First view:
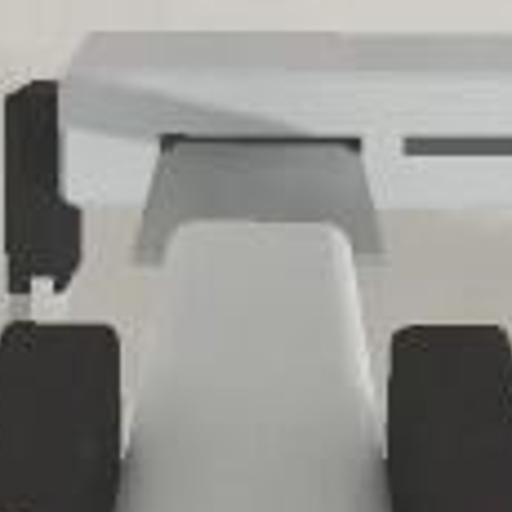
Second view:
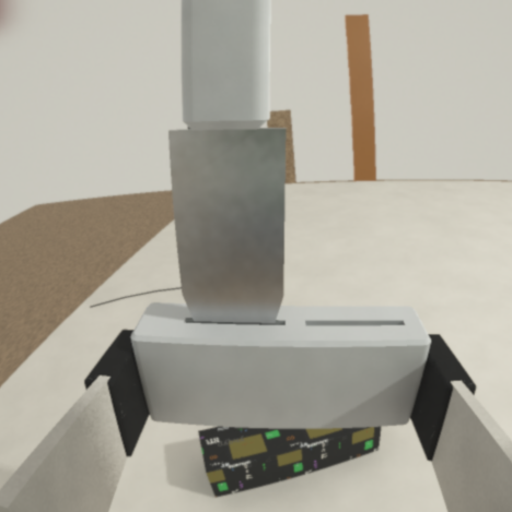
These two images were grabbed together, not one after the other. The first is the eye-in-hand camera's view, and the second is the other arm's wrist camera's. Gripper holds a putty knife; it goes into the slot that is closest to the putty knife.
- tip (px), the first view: [260, 146]
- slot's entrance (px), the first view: [261, 144]
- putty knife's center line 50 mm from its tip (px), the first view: [258, 269]
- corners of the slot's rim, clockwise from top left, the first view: [158, 134], [363, 136], [362, 154], [158, 152]
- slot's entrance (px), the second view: [234, 321]
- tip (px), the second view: [234, 321]
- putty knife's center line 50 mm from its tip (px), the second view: [226, 115]
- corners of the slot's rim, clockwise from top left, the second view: [185, 317], [285, 320], [285, 325], [183, 322]
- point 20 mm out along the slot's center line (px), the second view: [231, 248]
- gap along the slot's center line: 0.02 cm
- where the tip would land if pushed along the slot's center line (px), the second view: [234, 322]
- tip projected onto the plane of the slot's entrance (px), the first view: [260, 146]
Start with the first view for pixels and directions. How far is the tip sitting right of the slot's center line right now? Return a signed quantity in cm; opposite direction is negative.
-0.01
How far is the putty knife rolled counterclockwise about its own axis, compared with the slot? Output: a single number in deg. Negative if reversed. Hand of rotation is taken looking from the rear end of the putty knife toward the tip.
0.0
